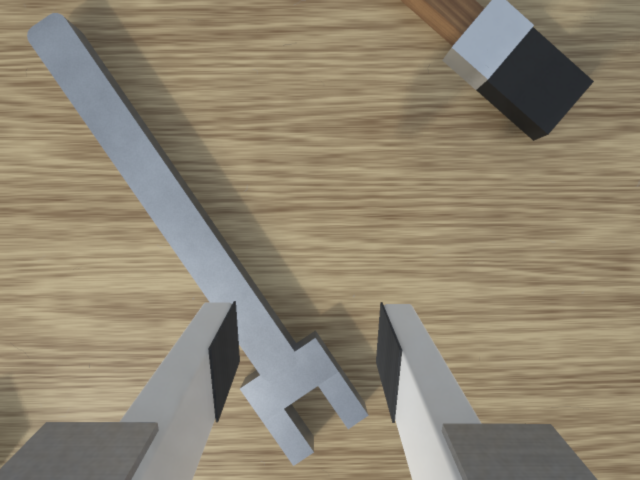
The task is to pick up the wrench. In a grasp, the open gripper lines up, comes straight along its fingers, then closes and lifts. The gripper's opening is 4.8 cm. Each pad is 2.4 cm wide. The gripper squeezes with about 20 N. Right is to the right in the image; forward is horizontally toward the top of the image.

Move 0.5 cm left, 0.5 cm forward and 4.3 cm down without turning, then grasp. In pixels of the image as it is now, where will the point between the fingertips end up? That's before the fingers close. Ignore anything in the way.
(299, 293)

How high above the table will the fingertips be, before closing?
3.4 cm

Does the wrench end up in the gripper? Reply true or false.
false
